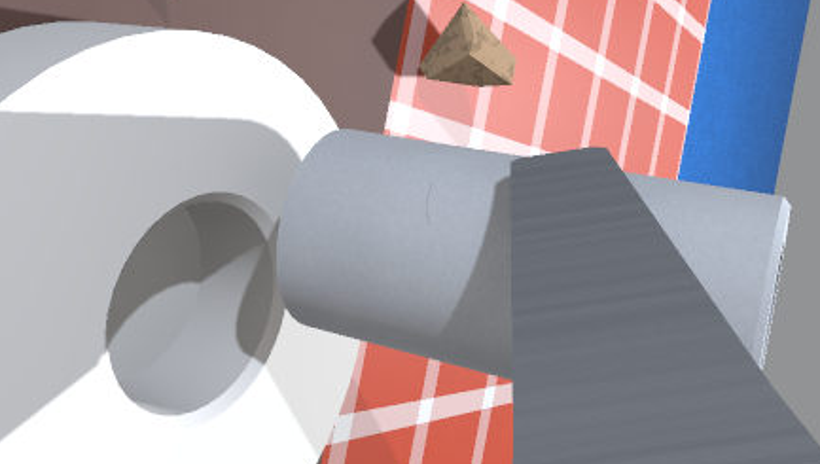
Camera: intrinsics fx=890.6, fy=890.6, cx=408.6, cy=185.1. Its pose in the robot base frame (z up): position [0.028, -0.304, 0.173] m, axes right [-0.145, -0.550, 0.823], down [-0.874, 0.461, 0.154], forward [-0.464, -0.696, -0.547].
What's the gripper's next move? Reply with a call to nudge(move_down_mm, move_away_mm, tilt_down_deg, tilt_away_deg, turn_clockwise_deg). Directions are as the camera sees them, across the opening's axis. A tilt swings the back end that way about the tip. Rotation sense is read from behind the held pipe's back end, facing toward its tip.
nudge(21.1, -13.9, 2, -9, 0)
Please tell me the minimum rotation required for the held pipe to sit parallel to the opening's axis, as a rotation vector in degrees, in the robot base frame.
[-8, 5, 0]
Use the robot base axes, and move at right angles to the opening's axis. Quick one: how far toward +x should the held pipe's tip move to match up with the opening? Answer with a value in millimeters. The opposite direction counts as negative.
-6.1
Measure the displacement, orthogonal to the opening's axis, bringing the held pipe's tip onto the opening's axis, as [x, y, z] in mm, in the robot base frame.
[-6.1, 24.5, 0.0]
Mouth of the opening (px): (206, 310)
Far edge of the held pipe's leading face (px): (372, 244)
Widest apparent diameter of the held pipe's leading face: 201 px
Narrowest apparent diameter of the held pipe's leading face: 95 px
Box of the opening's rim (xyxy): [115, 203, 281, 418]
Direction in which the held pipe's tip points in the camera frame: [-0.90, -0.16, 0.41]
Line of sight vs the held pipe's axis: 62°
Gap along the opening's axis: 11.9 mm
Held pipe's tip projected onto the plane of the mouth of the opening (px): (286, 216)
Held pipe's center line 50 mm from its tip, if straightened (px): (574, 283)
